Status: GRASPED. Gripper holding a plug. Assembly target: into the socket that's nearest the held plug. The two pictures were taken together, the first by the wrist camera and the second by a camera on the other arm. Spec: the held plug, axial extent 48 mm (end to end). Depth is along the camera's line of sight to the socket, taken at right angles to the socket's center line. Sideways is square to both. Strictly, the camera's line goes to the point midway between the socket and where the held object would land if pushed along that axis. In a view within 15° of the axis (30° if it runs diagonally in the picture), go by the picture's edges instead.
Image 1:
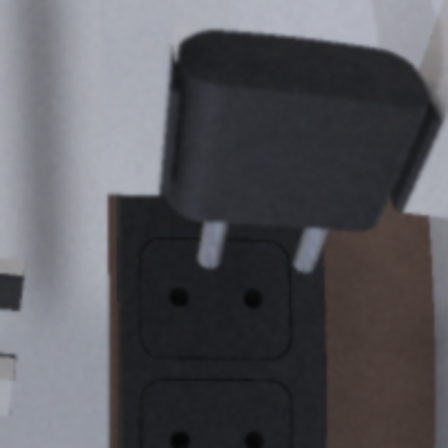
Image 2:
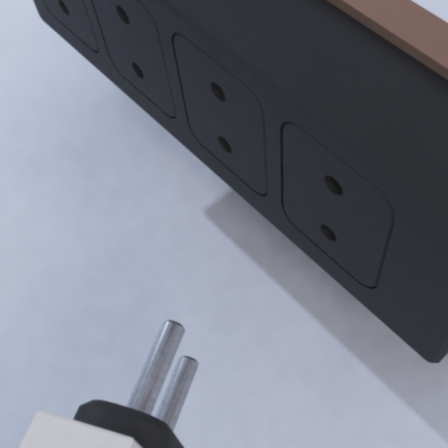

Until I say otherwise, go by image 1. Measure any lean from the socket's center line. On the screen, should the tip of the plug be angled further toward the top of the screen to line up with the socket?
Yes
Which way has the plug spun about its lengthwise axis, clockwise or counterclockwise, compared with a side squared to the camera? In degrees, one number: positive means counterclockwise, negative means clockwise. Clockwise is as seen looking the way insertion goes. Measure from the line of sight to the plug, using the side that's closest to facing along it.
19
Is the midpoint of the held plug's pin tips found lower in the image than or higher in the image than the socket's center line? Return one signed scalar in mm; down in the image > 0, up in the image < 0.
-0.3
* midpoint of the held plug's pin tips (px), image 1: (256, 263)
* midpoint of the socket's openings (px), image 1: (216, 297)
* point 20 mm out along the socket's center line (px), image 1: (229, 283)
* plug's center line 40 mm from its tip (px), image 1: (300, 97)
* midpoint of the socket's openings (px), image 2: (330, 210)
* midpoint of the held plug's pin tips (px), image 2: (182, 342)
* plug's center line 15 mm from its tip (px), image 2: (151, 420)
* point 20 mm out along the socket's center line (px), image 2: (263, 267)
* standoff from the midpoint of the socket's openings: 41.5 mm
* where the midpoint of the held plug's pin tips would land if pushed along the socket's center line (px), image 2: (331, 216)
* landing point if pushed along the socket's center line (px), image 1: (224, 296)
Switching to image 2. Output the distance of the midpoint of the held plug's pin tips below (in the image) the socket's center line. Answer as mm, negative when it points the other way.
1.0
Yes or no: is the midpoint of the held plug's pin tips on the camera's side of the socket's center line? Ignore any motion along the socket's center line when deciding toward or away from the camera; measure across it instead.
no
